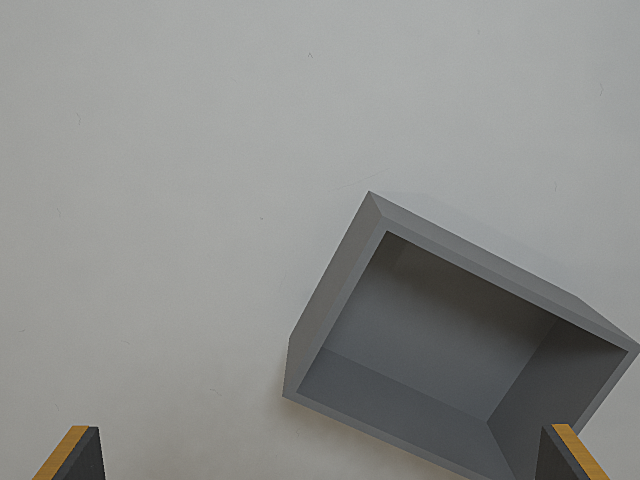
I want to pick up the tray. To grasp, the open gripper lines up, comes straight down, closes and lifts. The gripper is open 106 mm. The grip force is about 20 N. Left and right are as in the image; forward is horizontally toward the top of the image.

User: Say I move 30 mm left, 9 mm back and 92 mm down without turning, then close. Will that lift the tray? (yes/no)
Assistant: yes

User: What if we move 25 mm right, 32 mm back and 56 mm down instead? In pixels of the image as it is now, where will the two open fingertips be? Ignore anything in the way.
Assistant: (245, 431) and (531, 430)

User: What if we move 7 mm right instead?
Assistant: (132, 463) and (563, 462)

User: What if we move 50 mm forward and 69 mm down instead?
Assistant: (168, 207) and (471, 206)
